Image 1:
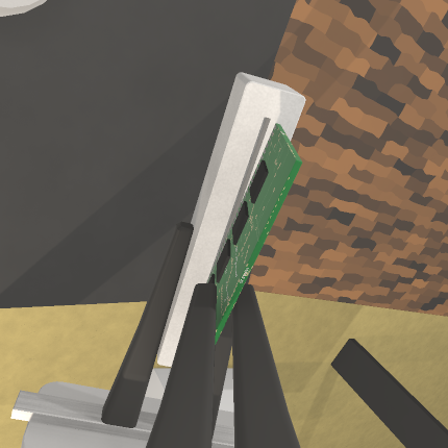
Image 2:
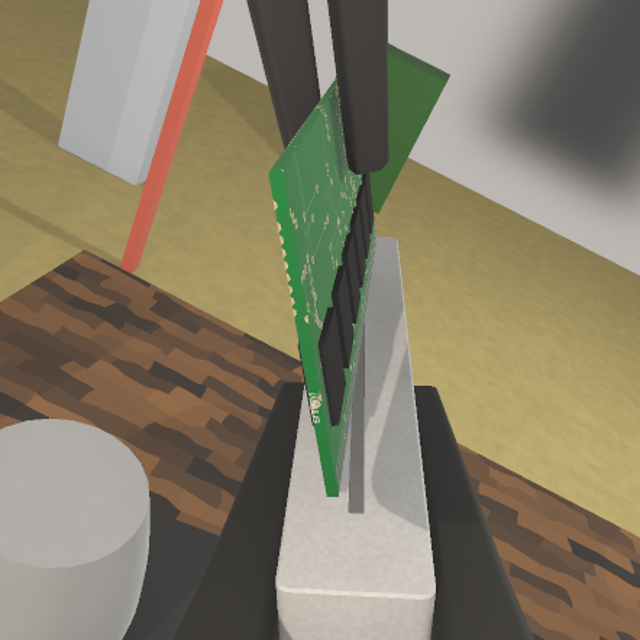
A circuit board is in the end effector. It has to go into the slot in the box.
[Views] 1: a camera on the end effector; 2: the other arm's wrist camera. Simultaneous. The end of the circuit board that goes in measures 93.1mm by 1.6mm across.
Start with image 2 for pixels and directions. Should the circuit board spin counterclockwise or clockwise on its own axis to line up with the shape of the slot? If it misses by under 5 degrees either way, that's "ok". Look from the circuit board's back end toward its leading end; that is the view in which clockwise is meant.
ok
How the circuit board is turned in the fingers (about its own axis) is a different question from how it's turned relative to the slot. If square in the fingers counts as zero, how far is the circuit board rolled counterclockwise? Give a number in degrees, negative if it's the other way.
-21.2
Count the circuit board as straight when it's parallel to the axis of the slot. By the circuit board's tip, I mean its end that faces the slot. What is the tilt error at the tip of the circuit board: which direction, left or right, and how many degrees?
Right, 7.3°
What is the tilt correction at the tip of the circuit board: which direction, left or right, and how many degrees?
Left, 7.3°
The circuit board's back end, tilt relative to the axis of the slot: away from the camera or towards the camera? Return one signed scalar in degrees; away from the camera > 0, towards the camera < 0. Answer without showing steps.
+0.6
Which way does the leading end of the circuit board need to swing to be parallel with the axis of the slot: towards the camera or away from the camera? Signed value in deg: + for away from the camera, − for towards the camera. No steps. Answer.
+0.6
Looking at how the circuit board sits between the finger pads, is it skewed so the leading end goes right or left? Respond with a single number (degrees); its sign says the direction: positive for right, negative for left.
0.0
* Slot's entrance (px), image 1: (222, 245)
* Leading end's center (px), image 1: (223, 248)
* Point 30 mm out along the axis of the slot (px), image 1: (234, 291)
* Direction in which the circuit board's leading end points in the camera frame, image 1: [0.09, -0.41, 0.91]
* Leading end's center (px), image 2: (359, 329)
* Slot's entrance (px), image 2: (359, 339)
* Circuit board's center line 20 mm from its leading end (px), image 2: (347, 236)
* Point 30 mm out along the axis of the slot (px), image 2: (362, 196)
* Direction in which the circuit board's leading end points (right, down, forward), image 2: [0.15, 0.88, 0.46]
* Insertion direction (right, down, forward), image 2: [0.02, 0.88, 0.48]
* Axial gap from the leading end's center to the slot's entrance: 2 mm
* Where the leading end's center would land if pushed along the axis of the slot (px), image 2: (359, 339)
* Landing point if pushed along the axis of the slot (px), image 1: (222, 245)
